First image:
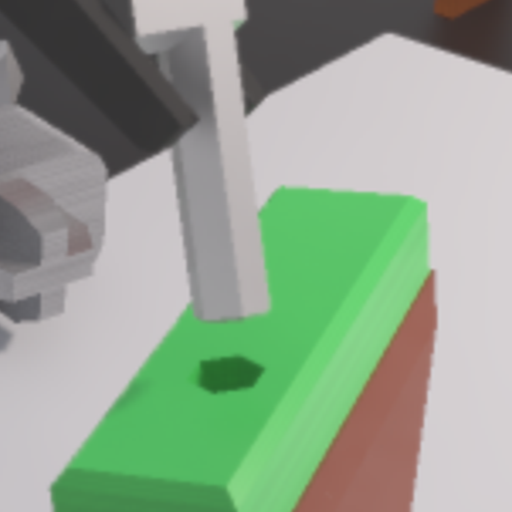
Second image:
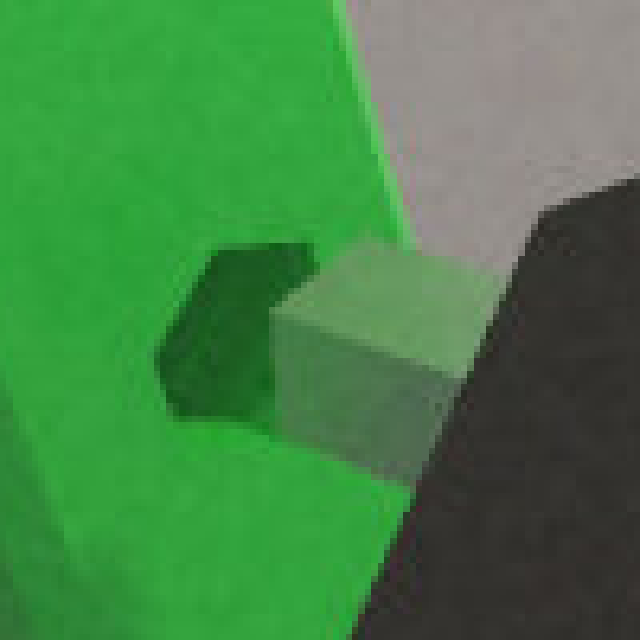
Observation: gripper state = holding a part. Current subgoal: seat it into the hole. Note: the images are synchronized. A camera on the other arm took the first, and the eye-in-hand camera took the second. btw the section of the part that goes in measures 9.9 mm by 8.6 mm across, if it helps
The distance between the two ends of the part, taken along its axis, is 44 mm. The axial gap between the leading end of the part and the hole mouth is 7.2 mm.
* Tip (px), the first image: [232, 317]
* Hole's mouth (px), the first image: [226, 374]
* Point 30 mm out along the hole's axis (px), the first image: [207, 154]
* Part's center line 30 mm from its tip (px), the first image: [200, 77]
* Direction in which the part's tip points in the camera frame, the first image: [0.14, 0.98, 0.14]
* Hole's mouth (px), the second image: [248, 347]
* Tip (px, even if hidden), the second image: [366, 355]
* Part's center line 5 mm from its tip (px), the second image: [425, 376]
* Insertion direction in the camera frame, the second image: [-0.73, -0.34, 0.59]
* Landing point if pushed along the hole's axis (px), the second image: [248, 301]
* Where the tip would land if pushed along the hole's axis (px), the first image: [236, 367]
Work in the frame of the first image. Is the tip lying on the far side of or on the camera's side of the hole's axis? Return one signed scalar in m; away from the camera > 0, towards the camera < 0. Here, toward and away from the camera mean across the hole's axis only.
0.0015
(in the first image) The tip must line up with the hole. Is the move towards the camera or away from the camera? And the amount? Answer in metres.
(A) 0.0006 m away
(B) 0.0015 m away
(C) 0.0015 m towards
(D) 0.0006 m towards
C
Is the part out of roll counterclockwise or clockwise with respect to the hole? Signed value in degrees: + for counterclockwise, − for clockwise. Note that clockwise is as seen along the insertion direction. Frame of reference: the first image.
-23
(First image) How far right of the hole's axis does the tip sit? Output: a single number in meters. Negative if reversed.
0.0013
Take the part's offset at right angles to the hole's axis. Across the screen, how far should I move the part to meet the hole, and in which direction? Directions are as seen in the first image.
1.3 mm to the left
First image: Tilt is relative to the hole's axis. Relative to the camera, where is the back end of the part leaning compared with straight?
Away from the camera
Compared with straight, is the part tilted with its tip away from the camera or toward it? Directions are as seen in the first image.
It's tilted with its tip toward the camera.
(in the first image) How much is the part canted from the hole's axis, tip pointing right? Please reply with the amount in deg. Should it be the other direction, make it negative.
3
